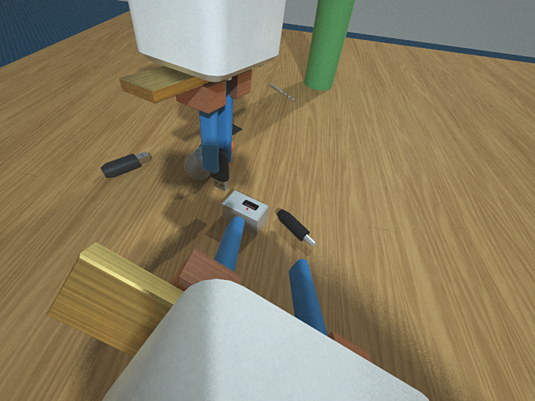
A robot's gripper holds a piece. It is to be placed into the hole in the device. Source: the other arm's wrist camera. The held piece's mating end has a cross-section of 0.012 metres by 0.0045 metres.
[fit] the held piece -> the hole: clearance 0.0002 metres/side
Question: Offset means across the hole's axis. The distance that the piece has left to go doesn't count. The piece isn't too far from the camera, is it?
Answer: Yes, it is.

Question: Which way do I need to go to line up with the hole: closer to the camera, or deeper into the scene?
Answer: Closer to the camera.

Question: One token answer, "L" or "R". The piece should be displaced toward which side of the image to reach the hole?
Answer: R

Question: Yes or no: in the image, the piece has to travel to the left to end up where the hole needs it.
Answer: No

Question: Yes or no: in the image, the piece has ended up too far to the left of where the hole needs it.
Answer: Yes
